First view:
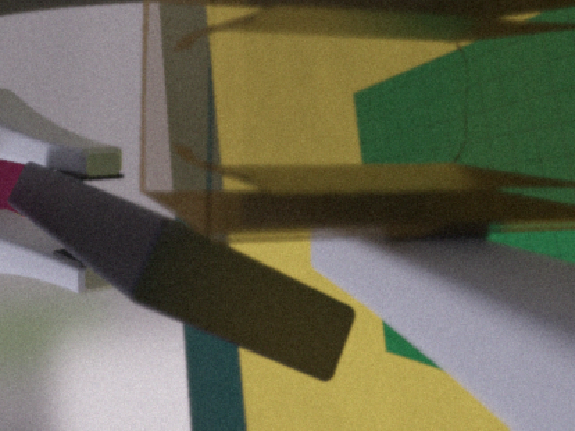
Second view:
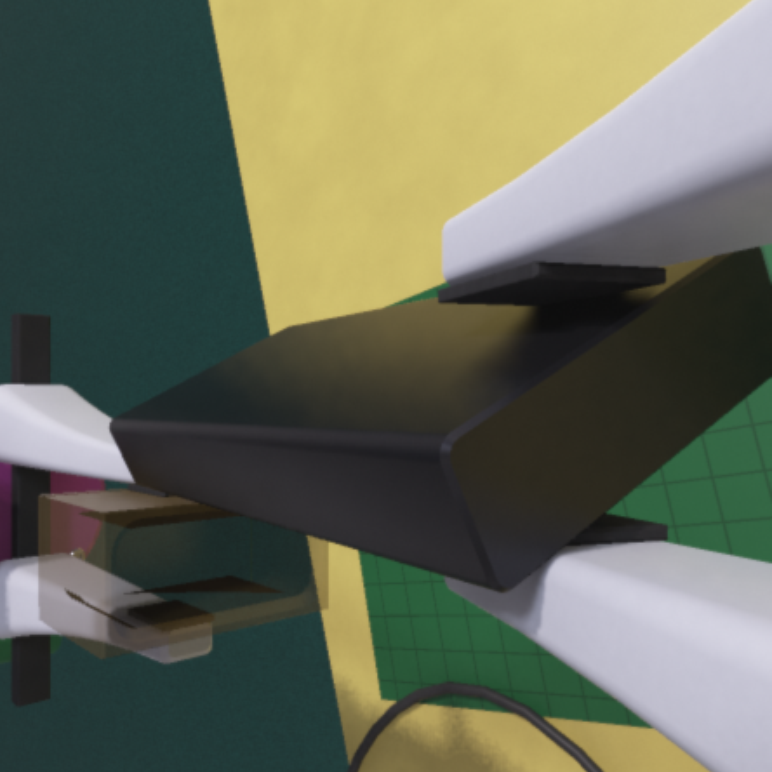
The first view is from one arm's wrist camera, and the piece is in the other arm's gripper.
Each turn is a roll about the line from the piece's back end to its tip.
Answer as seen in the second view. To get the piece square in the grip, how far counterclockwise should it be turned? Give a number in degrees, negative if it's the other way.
-26

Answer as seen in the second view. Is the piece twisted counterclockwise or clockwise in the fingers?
Counterclockwise

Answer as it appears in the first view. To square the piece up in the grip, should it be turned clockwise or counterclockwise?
Counterclockwise

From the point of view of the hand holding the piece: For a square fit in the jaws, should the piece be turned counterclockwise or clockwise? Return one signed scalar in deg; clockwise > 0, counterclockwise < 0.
26

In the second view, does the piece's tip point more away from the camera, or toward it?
Away
